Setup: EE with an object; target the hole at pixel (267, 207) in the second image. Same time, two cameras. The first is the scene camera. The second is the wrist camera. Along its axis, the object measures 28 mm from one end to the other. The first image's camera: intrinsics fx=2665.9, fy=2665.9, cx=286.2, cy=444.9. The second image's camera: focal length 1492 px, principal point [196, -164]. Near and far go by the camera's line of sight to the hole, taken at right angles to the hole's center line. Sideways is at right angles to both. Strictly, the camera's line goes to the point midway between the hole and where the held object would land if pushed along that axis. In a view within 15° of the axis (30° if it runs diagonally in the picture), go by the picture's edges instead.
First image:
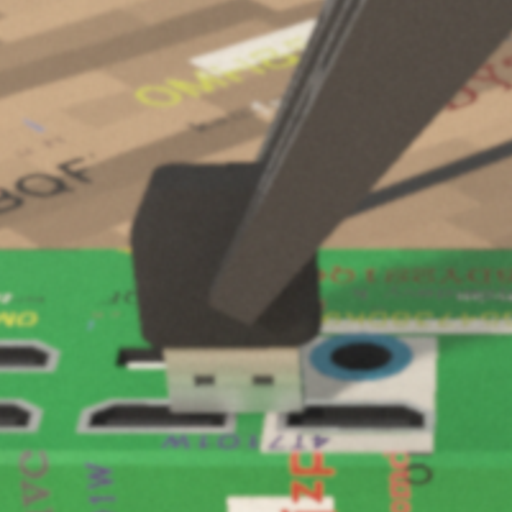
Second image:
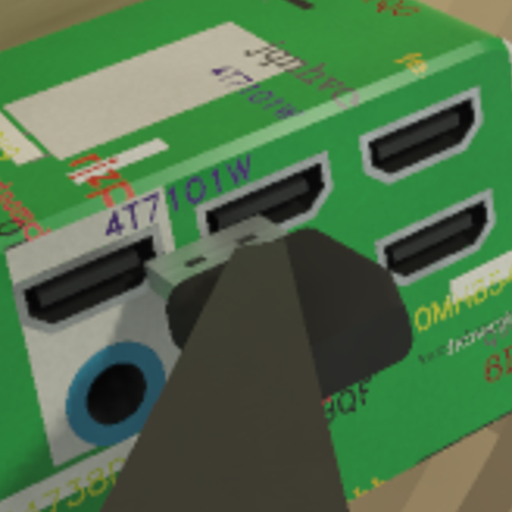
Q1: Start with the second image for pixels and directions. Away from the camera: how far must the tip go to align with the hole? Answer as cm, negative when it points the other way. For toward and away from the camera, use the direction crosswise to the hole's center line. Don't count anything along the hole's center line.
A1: 0.29
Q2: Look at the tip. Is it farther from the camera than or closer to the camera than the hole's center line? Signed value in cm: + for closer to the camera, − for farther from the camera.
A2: 0.29
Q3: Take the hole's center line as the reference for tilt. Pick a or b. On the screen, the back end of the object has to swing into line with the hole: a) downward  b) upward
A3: a
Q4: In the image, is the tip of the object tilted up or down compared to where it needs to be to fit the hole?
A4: down
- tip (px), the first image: [239, 401]
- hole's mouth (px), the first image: [158, 416]
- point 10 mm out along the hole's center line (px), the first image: [153, 332]
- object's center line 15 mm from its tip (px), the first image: [227, 281]
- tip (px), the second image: [205, 257]
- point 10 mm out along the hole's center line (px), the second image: [316, 245]
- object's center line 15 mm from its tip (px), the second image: [278, 307]
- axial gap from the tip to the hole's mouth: 0.05 cm
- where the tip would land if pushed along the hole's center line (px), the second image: [203, 255]
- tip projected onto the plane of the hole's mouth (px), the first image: [239, 405]
